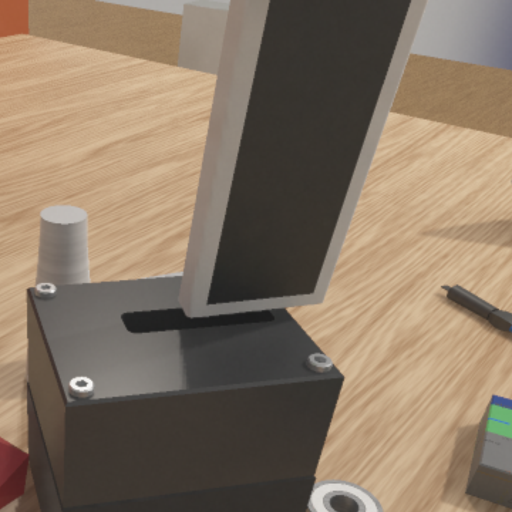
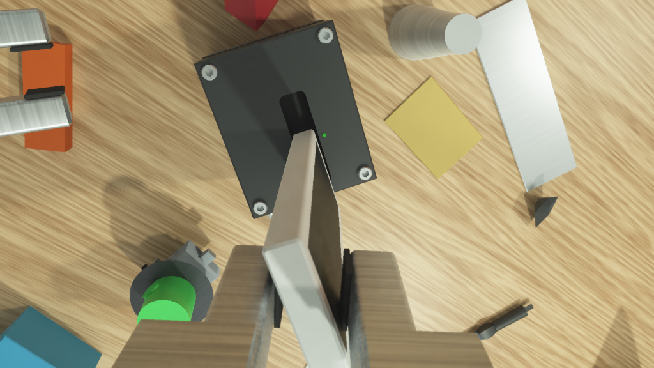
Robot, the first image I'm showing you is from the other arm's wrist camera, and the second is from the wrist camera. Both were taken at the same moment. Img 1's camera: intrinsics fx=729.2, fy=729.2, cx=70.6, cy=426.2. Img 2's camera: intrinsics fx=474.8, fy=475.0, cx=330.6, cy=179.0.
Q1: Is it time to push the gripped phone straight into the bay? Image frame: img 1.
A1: Not yet. Tilt the gripped phone's rear end 2.7 degrees left and 7.1 degrees away from the camera, pivoting on its tip. Shift the gripped phone 15.2 mm left and 7.5 mm towards the camera. Then slide it straight in.
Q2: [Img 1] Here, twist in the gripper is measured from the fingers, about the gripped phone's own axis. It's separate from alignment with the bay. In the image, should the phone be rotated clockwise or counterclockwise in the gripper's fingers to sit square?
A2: clockwise
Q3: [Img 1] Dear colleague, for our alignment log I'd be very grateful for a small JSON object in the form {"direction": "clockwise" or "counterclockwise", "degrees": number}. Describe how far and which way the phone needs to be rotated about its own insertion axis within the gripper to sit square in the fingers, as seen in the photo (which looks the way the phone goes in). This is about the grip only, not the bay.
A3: {"direction": "clockwise", "degrees": 20.6}
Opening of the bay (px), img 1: [197, 316]
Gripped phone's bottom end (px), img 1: [250, 302]
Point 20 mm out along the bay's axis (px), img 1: [206, 257]
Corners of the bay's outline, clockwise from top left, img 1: [118, 313], [261, 300], [277, 320], [129, 334]
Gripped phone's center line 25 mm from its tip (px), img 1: [269, 231]
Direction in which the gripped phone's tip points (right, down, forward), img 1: [-0.04, 0.69, 0.72]
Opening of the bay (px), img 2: [306, 140]
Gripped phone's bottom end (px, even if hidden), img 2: [317, 174]
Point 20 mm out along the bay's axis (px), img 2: [310, 150]
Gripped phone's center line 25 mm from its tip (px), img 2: [316, 192]
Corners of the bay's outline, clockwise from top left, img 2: [277, 97], [303, 89], [332, 181], [308, 189]
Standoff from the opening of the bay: 3.4 mm
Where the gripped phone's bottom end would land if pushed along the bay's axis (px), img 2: [316, 172]
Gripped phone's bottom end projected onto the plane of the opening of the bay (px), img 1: [248, 312]
